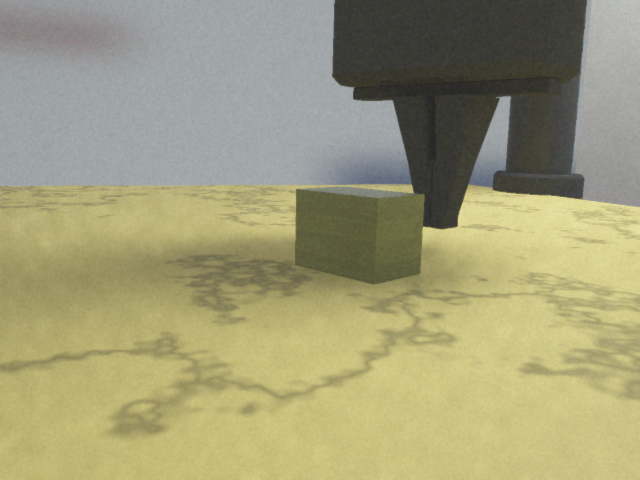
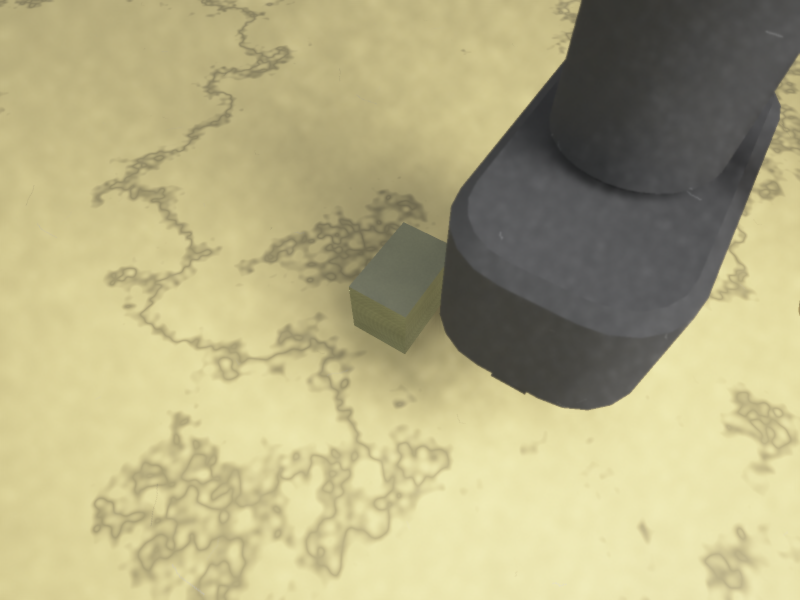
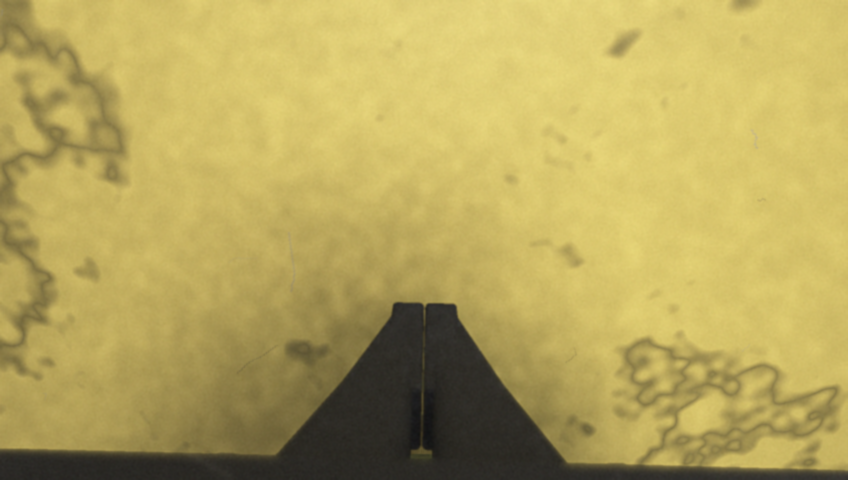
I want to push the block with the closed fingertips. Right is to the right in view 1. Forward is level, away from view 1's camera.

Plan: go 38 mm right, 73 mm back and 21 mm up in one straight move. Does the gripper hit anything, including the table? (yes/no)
no
